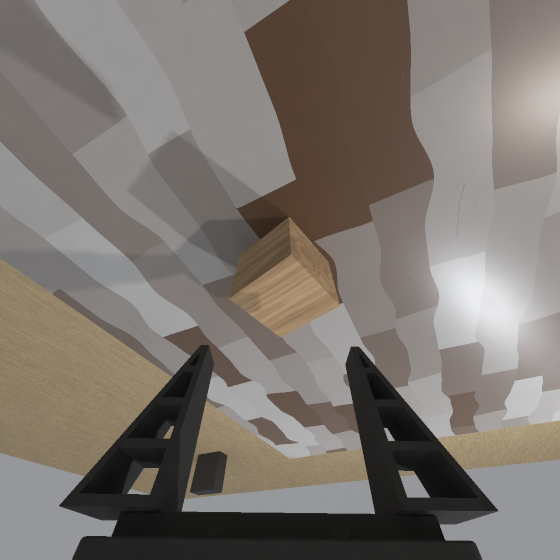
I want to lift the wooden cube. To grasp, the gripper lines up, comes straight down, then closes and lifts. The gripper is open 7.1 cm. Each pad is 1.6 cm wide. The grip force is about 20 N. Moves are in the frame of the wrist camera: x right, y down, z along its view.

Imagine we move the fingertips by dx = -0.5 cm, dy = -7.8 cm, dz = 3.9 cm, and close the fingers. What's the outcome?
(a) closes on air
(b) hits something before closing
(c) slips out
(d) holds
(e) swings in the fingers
c
